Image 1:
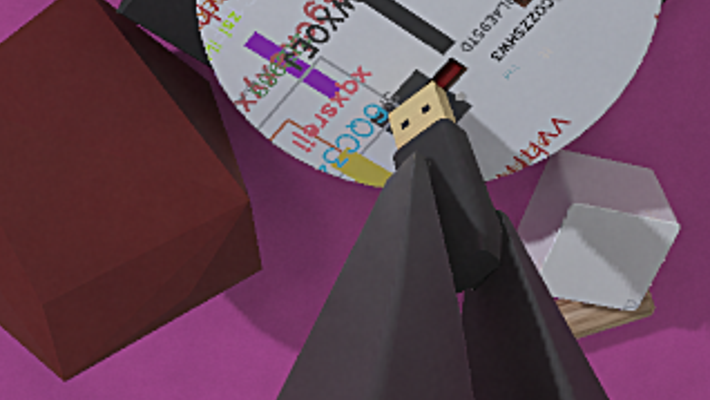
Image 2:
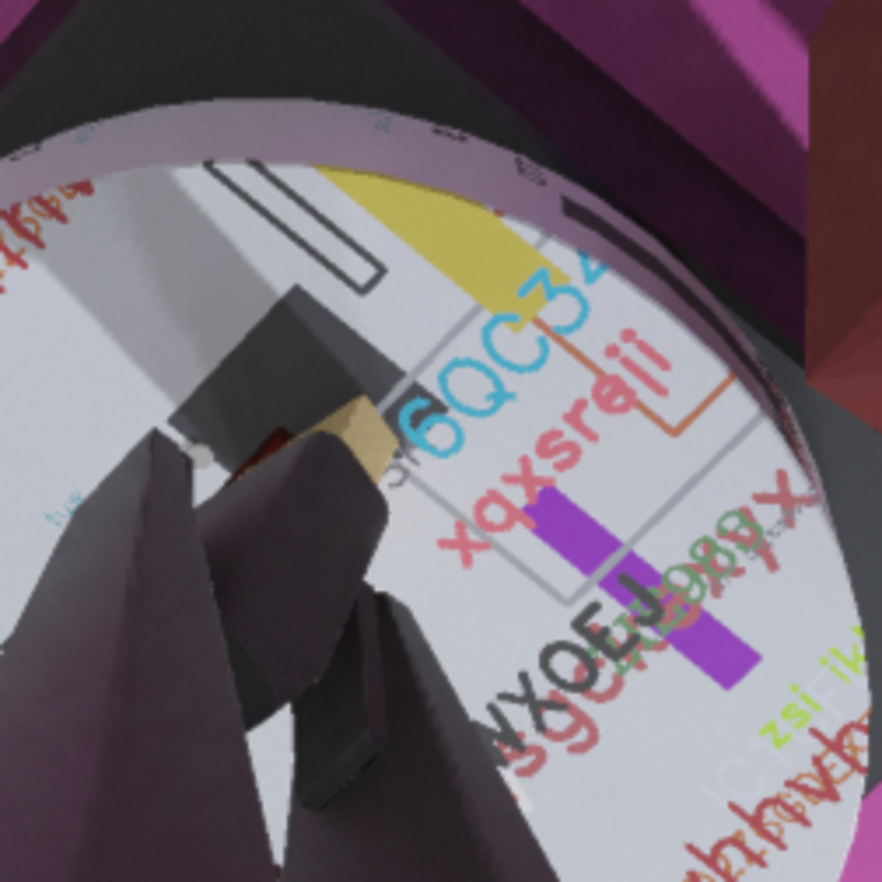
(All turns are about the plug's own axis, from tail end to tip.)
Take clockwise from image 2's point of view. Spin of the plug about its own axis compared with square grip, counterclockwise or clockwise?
clockwise
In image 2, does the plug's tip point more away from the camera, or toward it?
away
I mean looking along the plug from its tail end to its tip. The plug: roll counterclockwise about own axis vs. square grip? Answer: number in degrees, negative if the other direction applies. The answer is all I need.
-12
